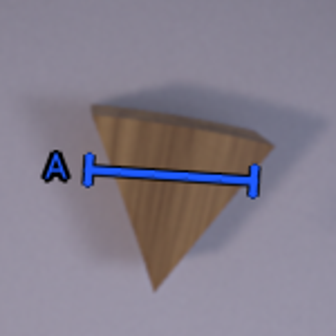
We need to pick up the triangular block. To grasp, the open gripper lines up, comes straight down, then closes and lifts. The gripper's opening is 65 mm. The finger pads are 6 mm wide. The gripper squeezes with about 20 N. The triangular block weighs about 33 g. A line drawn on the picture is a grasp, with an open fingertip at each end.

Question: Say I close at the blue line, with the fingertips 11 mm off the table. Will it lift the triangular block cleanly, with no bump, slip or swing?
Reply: Yes.
